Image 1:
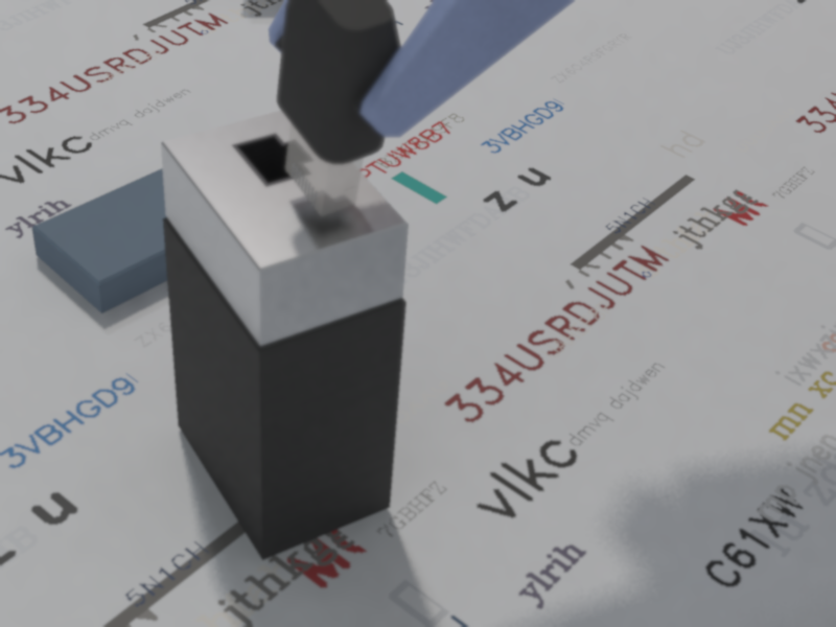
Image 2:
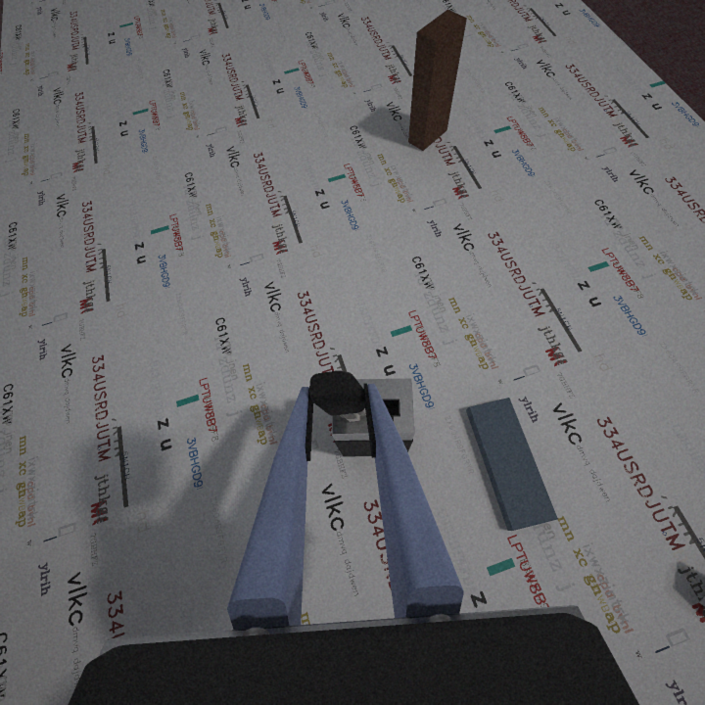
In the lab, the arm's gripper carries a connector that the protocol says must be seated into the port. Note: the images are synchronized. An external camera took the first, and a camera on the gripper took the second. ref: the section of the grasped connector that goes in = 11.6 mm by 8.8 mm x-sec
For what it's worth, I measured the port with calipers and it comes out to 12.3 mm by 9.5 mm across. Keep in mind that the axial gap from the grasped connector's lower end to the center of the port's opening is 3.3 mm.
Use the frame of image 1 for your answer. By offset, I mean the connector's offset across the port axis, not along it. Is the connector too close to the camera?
Yes.
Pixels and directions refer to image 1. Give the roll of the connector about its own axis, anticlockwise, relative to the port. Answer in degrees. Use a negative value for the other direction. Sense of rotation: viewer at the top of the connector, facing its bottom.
3
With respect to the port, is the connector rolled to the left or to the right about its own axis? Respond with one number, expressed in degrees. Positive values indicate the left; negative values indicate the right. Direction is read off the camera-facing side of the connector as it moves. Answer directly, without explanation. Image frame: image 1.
-3
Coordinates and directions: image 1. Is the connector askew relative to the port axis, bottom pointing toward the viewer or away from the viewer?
away
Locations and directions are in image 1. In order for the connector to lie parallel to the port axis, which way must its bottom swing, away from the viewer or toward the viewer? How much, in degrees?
toward, 11°
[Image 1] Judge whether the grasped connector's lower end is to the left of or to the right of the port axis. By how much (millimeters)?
right, 8.3 mm
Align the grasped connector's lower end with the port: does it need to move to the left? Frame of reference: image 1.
yes
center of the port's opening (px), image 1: [271, 159]
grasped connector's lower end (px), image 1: [320, 187]
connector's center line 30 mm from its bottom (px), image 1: [340, 49]
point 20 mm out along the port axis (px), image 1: [270, 59]
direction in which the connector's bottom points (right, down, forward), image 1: [-0.15, 0.61, 0.78]
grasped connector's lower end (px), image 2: [354, 409]
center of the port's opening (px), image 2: [385, 407]
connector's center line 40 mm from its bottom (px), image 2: [327, 383]
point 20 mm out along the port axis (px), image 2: [386, 396]
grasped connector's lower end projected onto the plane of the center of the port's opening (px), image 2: [354, 411]
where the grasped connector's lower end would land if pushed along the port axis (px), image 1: [319, 203]
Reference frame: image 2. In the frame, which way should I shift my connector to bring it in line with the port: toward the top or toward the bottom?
top
